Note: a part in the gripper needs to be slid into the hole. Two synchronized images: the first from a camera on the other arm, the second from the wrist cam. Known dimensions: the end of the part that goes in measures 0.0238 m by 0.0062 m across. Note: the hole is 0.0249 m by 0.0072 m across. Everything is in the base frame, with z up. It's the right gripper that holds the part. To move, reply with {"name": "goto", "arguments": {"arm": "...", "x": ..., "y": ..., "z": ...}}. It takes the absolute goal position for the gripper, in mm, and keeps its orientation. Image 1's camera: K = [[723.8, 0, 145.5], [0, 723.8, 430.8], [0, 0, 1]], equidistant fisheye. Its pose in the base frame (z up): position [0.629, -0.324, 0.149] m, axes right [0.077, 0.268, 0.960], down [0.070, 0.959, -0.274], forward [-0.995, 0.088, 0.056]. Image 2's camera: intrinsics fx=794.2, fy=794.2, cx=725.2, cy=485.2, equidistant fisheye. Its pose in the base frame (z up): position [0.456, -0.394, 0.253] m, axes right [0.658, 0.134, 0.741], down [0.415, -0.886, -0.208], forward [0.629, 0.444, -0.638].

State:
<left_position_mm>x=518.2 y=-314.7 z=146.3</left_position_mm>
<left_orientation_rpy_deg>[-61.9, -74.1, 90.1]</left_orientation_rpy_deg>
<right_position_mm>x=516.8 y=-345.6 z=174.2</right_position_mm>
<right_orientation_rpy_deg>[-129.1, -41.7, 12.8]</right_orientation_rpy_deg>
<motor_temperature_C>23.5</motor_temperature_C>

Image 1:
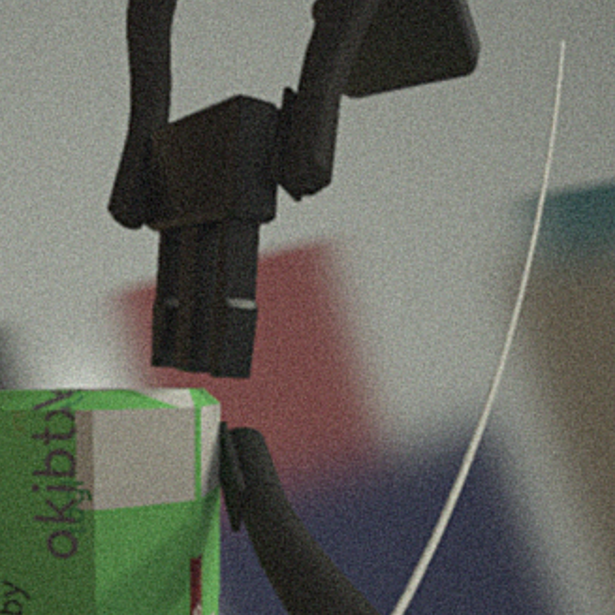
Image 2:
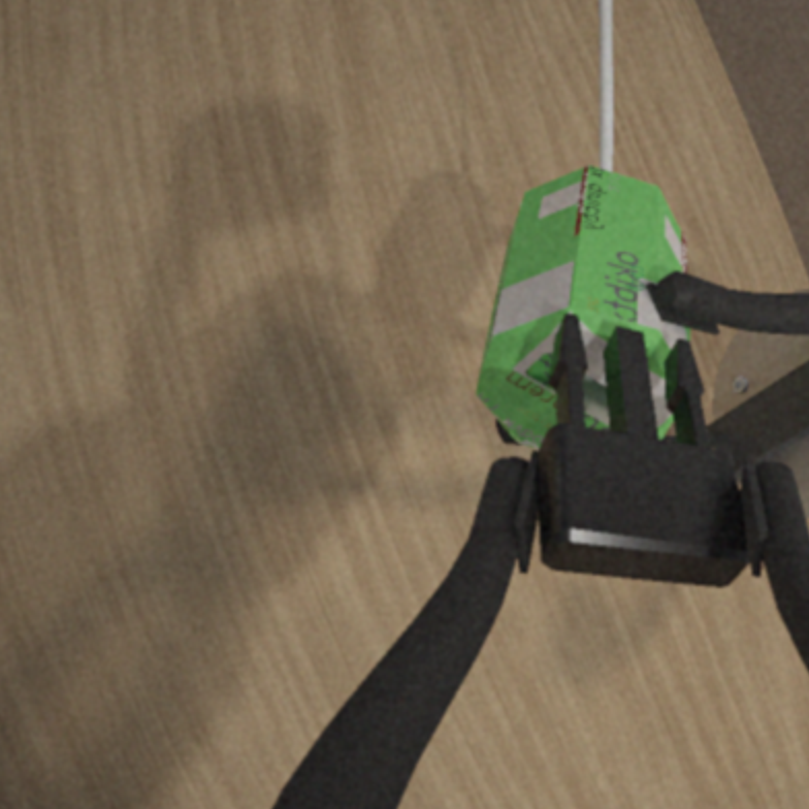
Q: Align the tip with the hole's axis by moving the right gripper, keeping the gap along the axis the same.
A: {"name": "goto", "arguments": {"arm": "right", "x": 523.4, "y": -349.6, "z": 159.3}}
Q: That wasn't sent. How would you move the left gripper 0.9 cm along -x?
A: {"name": "goto", "arguments": {"arm": "left", "x": 509.2, "y": -314.7, "z": 146.3}}
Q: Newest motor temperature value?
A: 23.5 C
